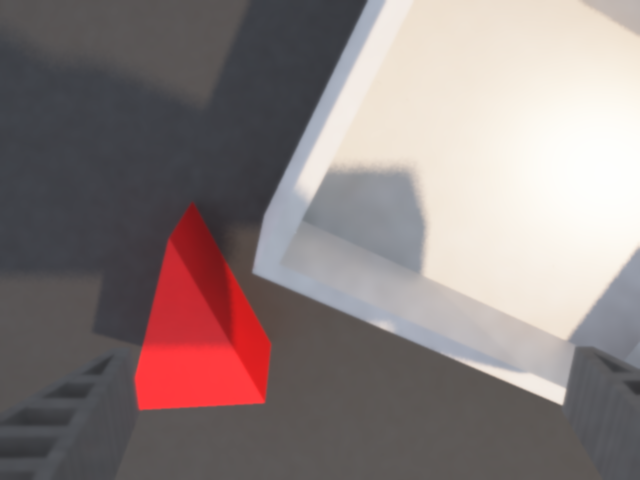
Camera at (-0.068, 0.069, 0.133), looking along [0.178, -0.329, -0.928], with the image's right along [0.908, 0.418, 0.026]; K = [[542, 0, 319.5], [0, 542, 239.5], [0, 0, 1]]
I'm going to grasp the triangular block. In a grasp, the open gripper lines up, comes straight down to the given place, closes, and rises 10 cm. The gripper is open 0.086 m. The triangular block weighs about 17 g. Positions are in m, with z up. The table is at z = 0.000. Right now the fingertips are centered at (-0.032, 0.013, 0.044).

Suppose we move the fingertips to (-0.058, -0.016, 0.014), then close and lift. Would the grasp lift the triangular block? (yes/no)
yes

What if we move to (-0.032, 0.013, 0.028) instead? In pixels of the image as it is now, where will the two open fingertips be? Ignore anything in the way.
(155, 337) and (537, 336)

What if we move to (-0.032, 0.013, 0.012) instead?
(172, 302) and (512, 302)

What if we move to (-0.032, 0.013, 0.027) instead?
(157, 334) and (534, 333)

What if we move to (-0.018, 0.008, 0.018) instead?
(214, 349) and (555, 348)

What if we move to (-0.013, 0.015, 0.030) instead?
(236, 366) and (611, 365)

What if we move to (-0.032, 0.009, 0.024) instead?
(155, 341) and (520, 340)
